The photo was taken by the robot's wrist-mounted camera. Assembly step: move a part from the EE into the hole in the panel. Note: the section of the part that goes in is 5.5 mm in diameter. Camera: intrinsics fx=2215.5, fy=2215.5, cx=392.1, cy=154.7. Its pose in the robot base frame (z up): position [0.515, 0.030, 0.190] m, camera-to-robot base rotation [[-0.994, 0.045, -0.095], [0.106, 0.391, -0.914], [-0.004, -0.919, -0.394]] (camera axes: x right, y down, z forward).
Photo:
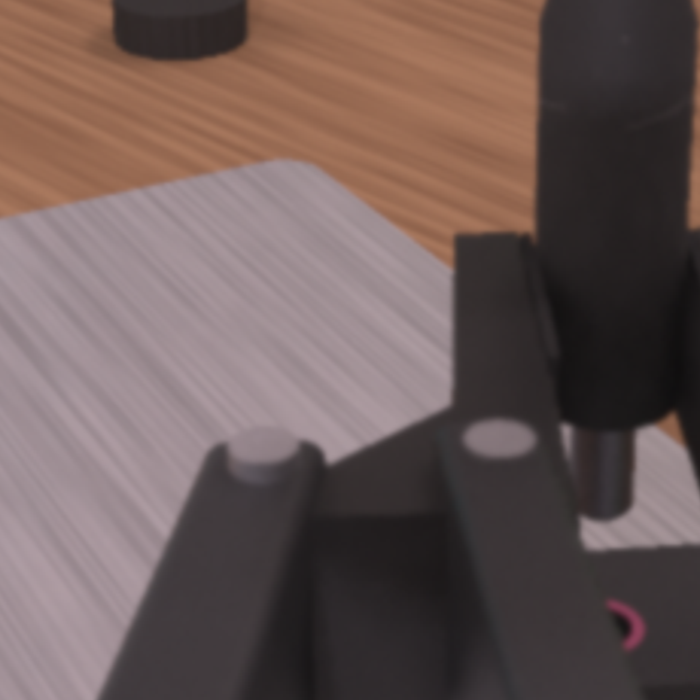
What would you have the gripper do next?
It's lined up and straight, so push it straight in.
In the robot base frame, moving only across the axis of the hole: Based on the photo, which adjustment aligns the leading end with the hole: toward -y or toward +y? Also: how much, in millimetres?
0 mm
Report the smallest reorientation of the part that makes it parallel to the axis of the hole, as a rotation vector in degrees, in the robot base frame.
[0, 0, 0]
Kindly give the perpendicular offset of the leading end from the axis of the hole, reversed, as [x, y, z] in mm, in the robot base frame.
[0.0, 0.4, 0.0]
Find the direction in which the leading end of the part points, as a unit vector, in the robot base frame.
[0.00, 0.00, -1.00]
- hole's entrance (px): (596, 626)
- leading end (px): (600, 509)
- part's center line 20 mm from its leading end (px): (608, 295)
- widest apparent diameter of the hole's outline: 73 px
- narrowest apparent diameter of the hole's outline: 43 px
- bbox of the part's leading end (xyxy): [577, 497, 623, 522]
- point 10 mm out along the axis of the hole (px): (600, 527)
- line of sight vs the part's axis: 58 deg
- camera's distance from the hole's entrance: 19.4 cm
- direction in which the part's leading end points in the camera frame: [0.00, 0.92, 0.39]
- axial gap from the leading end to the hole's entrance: 11 mm
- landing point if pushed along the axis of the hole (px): (596, 624)
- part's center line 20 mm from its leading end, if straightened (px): (608, 295)
